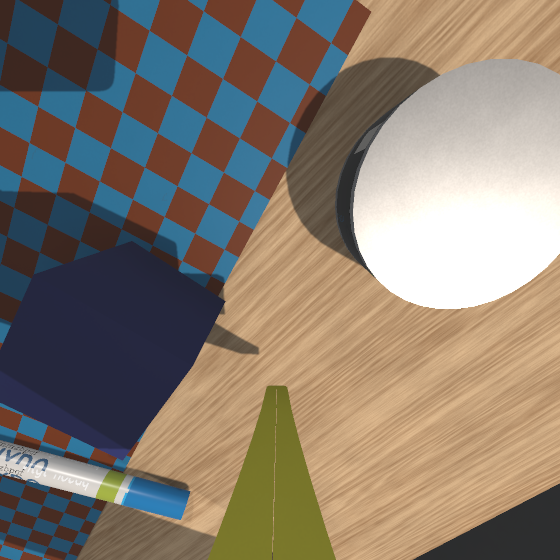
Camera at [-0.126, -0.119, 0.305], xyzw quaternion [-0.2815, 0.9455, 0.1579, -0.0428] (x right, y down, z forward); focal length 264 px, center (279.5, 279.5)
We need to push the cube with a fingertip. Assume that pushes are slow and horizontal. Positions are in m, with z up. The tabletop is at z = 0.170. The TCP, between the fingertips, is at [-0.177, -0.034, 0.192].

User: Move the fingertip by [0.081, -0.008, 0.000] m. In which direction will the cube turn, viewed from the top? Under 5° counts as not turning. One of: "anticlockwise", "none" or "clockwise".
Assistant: anticlockwise
